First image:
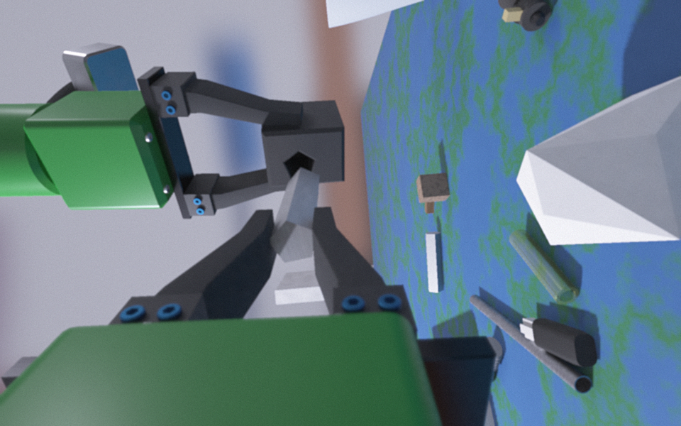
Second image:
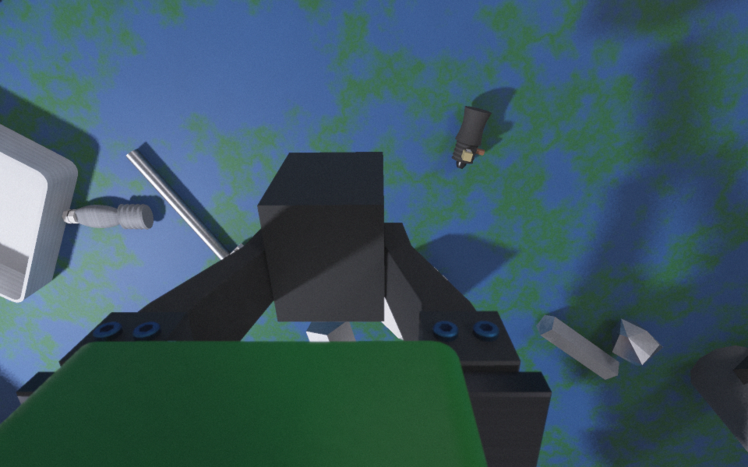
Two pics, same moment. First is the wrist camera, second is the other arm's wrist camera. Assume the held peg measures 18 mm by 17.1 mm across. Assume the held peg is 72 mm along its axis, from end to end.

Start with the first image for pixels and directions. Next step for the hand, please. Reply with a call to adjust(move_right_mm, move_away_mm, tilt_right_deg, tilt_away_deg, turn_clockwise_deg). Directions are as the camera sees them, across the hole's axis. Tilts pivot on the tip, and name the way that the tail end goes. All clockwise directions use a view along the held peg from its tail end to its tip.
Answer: adjust(-1.9, -1.4, 6, 14, 11)
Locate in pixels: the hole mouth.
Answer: (300, 166)
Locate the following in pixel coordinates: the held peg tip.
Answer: (305, 183)
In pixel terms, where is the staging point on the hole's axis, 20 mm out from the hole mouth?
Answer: (301, 183)
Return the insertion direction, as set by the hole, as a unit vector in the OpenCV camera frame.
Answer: [-0.14, -0.59, 0.79]
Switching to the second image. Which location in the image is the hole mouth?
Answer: (326, 289)
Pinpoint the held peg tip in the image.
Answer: (327, 321)
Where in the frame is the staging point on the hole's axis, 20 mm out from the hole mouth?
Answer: (330, 328)
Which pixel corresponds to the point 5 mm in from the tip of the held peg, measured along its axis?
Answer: (330, 331)
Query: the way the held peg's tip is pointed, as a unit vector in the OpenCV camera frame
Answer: [-0.26, -0.89, -0.38]
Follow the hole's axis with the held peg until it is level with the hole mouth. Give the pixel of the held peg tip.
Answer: (324, 286)
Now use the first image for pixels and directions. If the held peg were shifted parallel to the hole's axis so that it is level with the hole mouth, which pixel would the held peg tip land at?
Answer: (303, 167)
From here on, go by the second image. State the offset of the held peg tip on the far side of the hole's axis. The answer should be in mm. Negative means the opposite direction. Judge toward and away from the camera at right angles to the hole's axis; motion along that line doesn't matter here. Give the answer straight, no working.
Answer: +2.1
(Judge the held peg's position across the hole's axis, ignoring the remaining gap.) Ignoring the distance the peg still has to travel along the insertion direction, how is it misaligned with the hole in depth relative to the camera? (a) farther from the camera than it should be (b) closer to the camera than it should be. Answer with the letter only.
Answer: a
